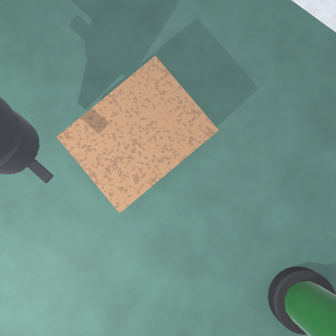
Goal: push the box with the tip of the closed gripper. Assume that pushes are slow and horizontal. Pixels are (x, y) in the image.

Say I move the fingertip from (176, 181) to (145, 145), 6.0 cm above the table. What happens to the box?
It slides along with almost no turn.
